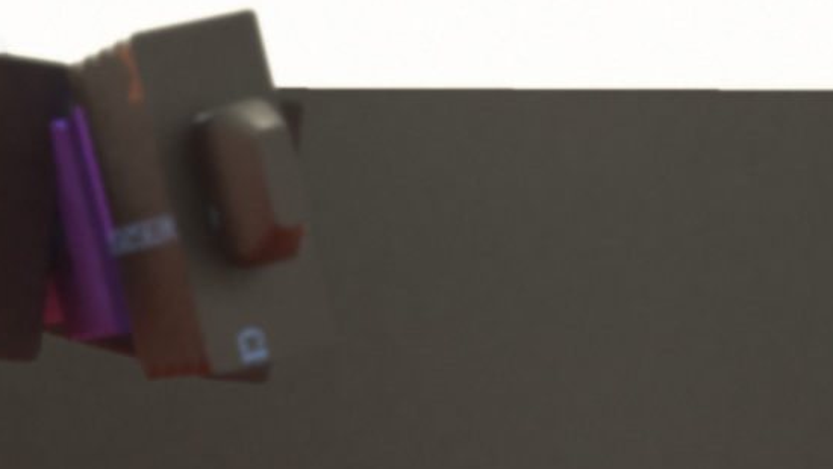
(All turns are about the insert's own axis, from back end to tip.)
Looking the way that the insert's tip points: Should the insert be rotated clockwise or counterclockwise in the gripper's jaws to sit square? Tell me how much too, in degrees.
Counterclockwise, 19°
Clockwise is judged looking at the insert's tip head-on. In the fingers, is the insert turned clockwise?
No
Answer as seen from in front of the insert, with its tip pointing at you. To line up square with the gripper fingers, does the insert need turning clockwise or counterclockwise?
Clockwise
